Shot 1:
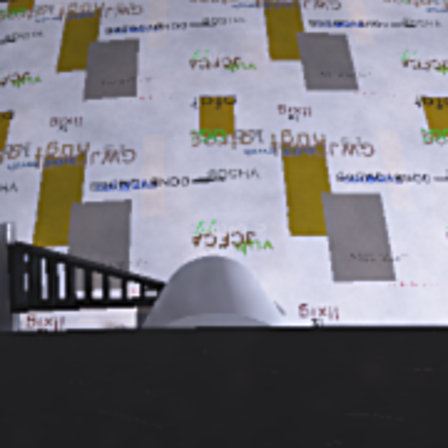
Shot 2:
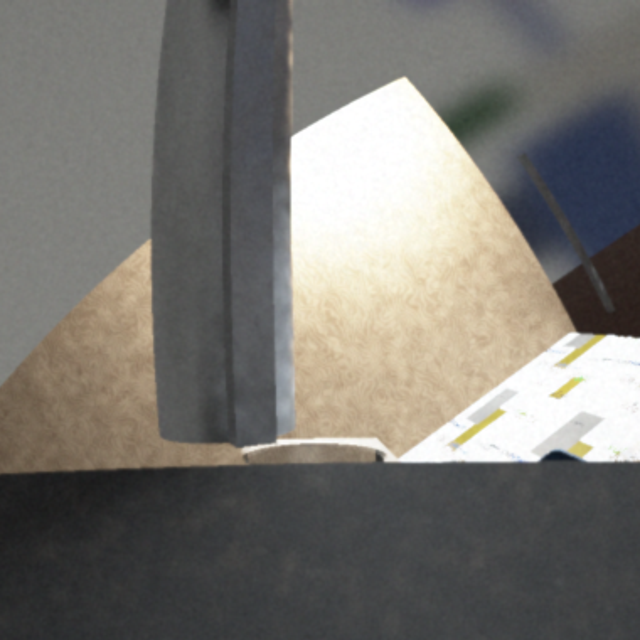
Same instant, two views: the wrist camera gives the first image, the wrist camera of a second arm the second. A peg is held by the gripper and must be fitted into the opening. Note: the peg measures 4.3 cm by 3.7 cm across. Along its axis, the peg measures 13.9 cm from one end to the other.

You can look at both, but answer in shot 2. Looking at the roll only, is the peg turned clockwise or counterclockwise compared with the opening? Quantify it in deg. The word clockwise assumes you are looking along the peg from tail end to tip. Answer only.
counterclockwise, 24.2°
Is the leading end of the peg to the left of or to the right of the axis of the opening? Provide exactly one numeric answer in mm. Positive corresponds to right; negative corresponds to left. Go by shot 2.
-23.5
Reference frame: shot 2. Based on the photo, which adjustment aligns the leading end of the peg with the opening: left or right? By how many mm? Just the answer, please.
right, 23.5 mm
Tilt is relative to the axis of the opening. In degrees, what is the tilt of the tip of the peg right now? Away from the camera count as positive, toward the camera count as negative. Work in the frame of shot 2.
+2.9°
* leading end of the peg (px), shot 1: [213, 308]
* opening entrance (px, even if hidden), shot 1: [210, 368]
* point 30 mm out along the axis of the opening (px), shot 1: [215, 389]
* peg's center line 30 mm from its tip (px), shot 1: [213, 321]
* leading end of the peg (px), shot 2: [227, 428]
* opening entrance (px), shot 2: [314, 454]
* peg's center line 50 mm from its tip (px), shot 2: [221, 243]
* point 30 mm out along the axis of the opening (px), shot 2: [313, 343]
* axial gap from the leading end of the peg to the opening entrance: 7.7 mm
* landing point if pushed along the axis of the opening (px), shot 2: [228, 456]
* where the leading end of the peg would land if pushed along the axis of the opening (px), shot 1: [212, 305]
